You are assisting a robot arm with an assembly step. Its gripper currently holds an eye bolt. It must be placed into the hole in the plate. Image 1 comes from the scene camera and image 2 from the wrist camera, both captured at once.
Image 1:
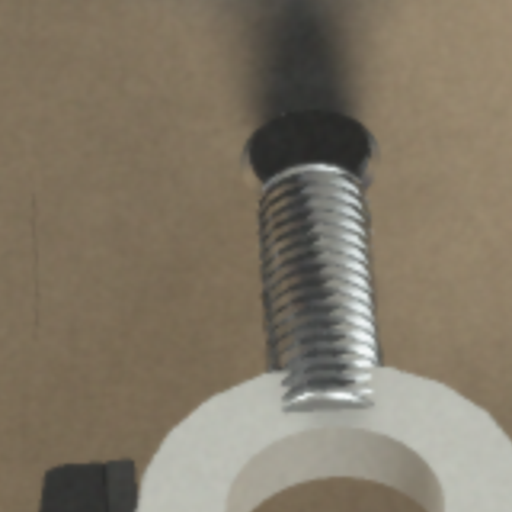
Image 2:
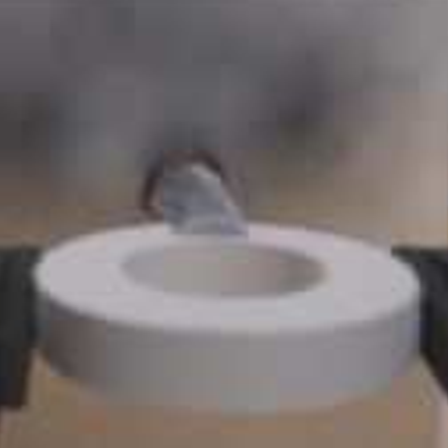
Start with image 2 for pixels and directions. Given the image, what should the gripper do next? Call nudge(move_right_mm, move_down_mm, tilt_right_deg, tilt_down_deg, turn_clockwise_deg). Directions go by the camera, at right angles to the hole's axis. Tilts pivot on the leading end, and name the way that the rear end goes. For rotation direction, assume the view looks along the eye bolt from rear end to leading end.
nudge(0.1, 0.0, 0, 0, 0)
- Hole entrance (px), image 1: (310, 161)
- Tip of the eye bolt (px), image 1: (312, 201)
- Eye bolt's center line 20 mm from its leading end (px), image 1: (324, 373)
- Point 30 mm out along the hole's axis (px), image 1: (329, 417)
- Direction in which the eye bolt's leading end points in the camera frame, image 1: [-0.04, -0.63, 0.77]
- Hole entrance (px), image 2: (187, 195)
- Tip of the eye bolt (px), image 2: (190, 204)
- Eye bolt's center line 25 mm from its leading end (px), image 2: (209, 261)
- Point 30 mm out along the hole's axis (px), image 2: (210, 261)
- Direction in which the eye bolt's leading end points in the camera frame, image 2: [0.00, -0.12, 0.99]
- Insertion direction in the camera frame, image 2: [0.00, -0.12, 0.99]
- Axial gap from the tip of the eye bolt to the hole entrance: 5.0 mm
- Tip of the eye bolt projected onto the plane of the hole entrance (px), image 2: (187, 195)
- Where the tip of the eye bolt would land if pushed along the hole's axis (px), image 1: (310, 161)

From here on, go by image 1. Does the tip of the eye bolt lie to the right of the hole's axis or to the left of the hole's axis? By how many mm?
Left, 0.1 mm
